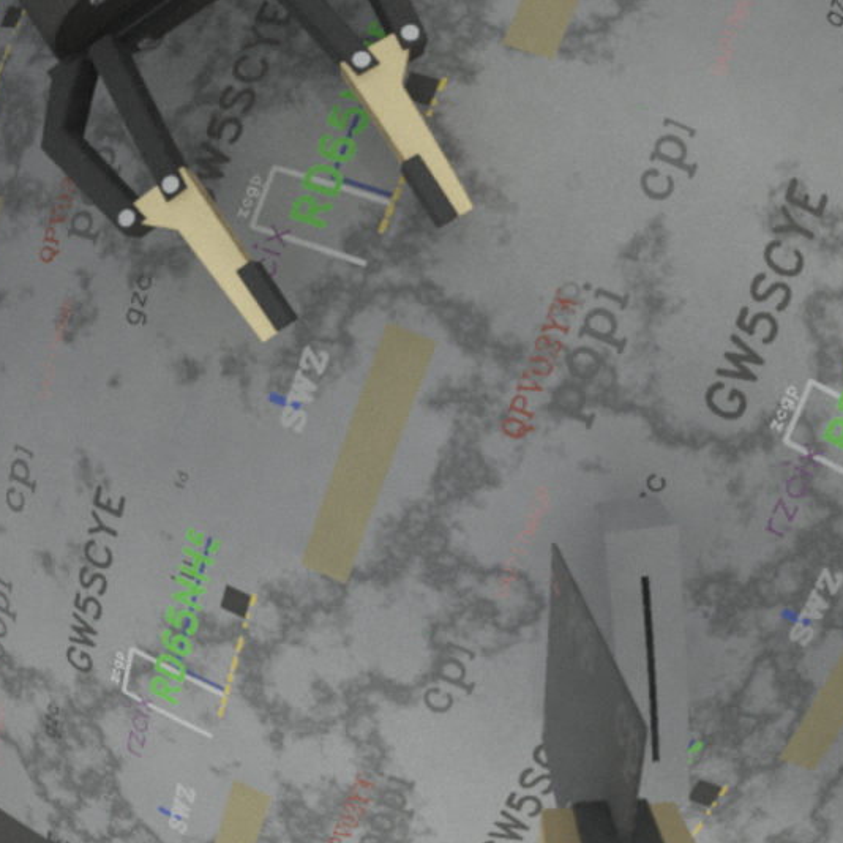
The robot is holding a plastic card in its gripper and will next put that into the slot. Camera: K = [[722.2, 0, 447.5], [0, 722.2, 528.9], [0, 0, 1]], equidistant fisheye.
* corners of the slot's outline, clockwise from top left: (640, 577), (648, 576), (659, 760), (652, 761)
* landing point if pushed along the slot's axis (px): (549, 635)
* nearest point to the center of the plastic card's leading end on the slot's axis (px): (655, 686)
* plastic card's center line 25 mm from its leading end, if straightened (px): (547, 691)
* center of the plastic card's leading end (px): (548, 646)

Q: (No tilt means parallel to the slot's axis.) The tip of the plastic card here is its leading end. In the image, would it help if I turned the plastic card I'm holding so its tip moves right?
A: Yes

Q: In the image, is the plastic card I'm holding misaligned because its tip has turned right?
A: No
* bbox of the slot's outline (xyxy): [640, 576, 659, 761]

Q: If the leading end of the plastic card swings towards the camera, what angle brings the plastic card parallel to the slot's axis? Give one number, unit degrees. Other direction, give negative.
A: -3

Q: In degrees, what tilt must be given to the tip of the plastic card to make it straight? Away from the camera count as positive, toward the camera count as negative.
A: +3°
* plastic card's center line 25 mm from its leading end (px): (563, 693)

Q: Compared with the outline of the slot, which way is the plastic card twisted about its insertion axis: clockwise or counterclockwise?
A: It's twisted clockwise.

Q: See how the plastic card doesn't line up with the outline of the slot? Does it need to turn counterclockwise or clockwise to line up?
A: counterclockwise

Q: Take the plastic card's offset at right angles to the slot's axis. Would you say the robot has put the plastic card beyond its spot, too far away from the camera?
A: No
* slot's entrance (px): (651, 674)
